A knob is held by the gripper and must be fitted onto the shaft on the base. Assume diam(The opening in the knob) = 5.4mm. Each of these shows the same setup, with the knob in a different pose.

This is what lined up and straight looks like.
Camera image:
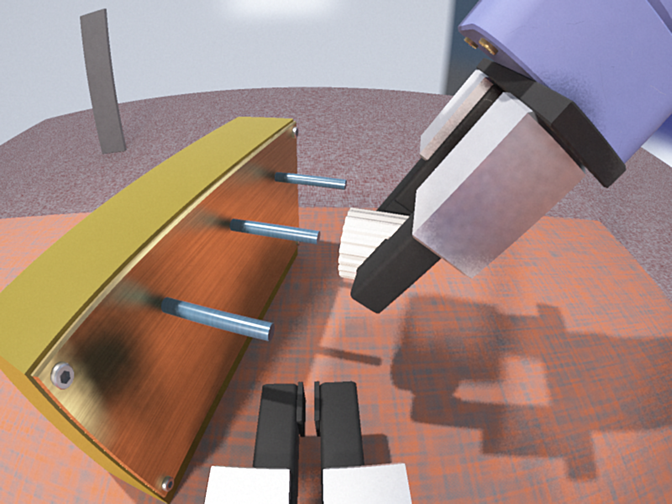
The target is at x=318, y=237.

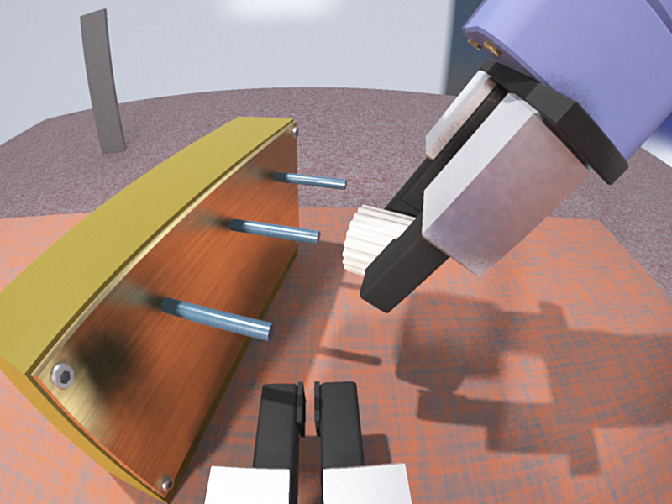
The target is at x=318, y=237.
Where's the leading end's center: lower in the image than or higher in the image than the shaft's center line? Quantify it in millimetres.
2 mm higher
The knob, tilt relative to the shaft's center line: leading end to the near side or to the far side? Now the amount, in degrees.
10° to the far side
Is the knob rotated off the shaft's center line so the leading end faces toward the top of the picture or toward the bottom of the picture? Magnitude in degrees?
6° up
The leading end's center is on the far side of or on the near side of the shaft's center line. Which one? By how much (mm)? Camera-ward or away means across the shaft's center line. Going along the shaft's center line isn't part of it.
4 mm to the far side
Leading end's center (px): x=356, y=237
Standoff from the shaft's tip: 14 mm

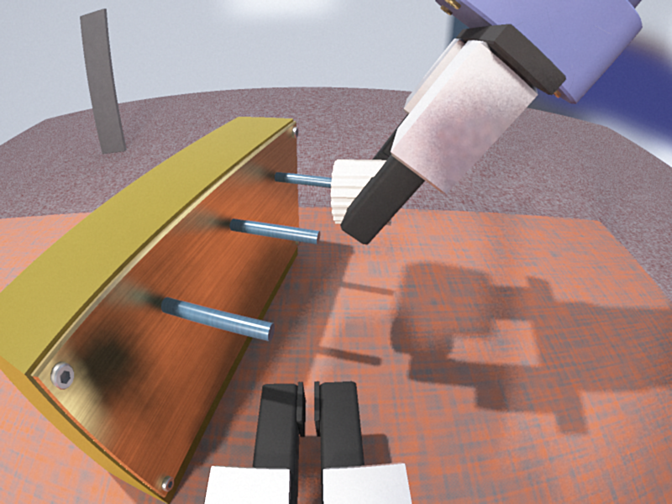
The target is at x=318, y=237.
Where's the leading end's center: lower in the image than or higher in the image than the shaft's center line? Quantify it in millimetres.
18 mm higher
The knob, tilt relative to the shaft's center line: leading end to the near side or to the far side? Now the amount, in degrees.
1° to the near side
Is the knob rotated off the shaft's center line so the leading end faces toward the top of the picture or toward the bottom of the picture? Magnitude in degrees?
7° down
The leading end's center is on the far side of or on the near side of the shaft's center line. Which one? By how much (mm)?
11 mm to the far side
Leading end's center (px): x=337, y=191
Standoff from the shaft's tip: 2 mm
